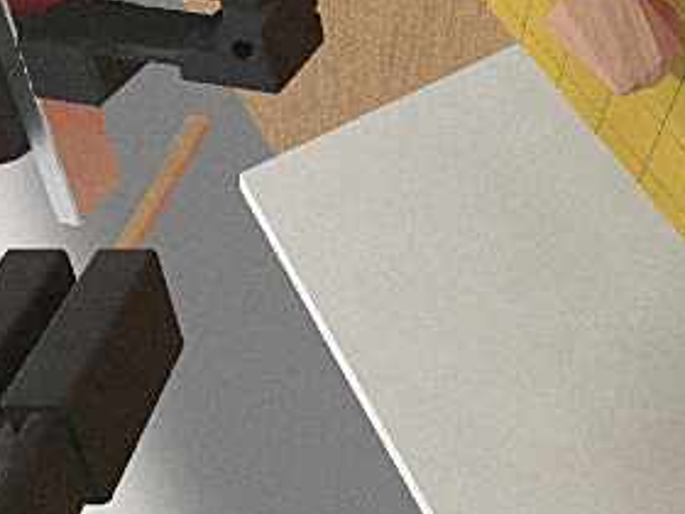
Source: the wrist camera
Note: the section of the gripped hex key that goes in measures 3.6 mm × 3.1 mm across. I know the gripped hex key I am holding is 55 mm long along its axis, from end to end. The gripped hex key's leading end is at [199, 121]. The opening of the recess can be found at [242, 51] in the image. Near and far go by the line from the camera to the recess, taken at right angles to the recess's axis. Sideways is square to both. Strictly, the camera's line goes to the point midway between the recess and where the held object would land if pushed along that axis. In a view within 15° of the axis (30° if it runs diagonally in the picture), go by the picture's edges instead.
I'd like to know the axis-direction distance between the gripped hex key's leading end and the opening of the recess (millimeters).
17.5 mm

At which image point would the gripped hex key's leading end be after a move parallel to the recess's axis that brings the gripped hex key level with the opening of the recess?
[242, 51]

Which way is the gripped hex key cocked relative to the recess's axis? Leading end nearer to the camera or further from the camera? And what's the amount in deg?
0°

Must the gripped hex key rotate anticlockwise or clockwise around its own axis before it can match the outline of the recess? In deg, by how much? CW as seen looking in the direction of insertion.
Hard to tell from this view: probably between 14° clockwise and 19° anticlockwise. A closer look or another angle would help.

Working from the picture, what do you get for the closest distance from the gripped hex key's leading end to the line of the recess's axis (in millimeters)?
0.0 mm

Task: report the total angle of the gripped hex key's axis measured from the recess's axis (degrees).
0°
